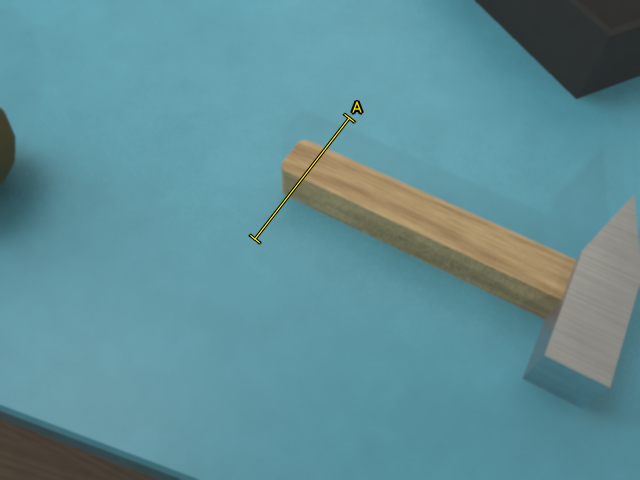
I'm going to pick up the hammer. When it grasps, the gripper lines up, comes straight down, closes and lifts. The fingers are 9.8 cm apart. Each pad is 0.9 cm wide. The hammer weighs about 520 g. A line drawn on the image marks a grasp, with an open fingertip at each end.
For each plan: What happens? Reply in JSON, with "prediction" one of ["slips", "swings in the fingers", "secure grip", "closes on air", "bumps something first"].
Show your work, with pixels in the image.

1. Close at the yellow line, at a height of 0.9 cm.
Open fingertips: (255, 239) and (349, 118)
Way in: clear.
The fingers overlap it by 1.1 cm from their tips.
Width at the pads: 2.4 cm
Once gripped, the pads press on it head-on.
Weight: about 520 g
Center of mass: (573, 298), 14.5 cm horizontally from the middle of where it's gripped
That's more twist than the pads can resist.
Answer: {"prediction": "swings in the fingers"}
